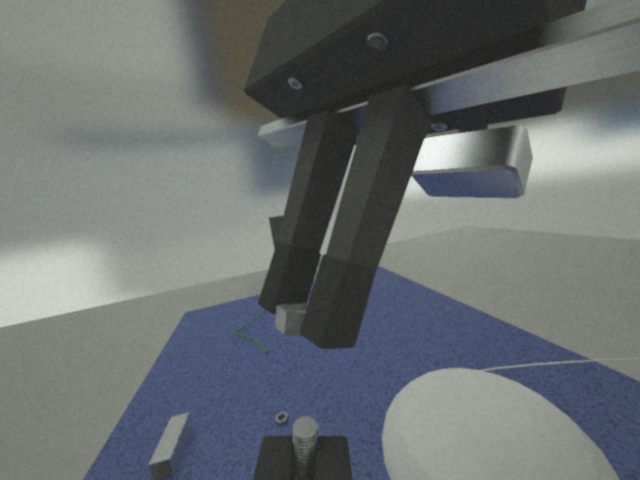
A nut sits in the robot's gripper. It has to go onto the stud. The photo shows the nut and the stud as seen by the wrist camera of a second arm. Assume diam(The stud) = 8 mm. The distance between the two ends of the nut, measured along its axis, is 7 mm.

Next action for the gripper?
Swing the nut's back end 4° left and 12° towards the camera, pivoting on its leading end. Move the nut 2 mm right and 4 mm towards the camera. Then push it straight on.

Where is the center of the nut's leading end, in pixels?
(298, 329)

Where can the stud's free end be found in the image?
(305, 426)

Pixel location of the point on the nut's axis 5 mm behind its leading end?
(300, 313)

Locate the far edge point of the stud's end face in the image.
(305, 415)

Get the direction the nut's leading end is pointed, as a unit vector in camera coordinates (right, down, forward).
[-0.07, 1.00, -0.06]

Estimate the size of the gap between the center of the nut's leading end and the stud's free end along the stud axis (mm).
30

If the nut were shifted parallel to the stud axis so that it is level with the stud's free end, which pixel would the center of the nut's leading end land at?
(298, 415)

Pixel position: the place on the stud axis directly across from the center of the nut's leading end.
(305, 336)
